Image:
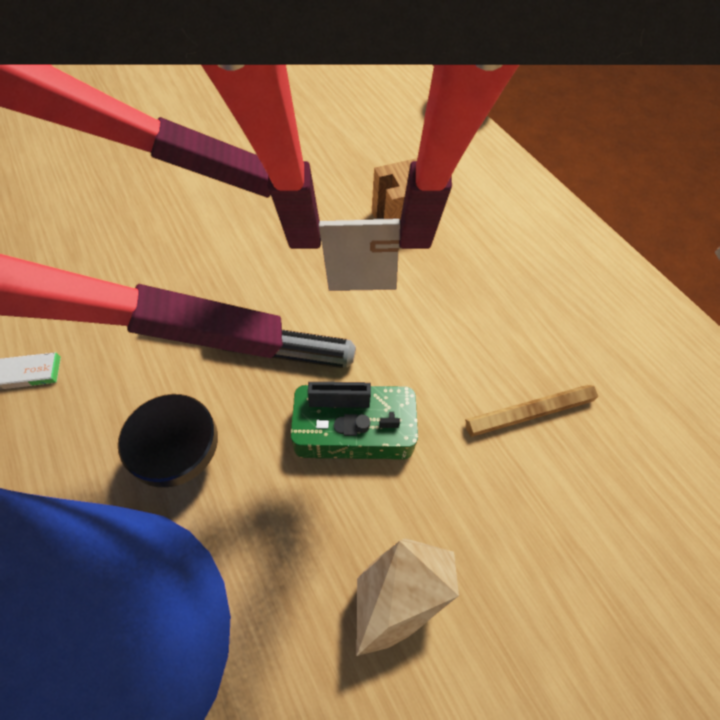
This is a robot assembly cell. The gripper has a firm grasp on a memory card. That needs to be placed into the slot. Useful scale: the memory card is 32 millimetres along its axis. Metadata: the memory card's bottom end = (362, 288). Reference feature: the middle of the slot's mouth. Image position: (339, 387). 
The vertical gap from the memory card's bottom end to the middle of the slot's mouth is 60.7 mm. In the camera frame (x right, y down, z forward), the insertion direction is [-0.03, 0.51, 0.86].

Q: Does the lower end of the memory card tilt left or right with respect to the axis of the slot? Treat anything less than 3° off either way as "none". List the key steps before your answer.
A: Lower end at (362, 288)
30 mm back along its center line: (359, 227)
If it were straight, that would be at (365, 225)
The difference has a component of 6.2 px left
At about 3.32 px/mm, that's 6.2 / 3.32 = 1.9 mm
Its top leans asin(1.9 / 30) = 4° that way, so its lower end points right
Final answer: Right
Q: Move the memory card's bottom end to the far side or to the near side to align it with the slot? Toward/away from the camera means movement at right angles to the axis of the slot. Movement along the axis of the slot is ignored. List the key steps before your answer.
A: Lower end at (362, 288), slot at (339, 387)
Gap along the axis ≈ 60.7 mm
Pushed straight in, it lands at (358, 372)
Its miss has a component of 15.3 px to the far side
Scale that way ≈ 1.95 px/mm
Offset = 15.3 / 1.95 = 7.8 mm
Final answer: Near side
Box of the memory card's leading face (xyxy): [328, 285, 396, 291]
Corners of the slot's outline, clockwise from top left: (311, 384), (367, 385), (367, 391), (311, 390)
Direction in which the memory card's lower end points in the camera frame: [0.04, 0.49, 0.87]
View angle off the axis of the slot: 28°
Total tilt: 4°
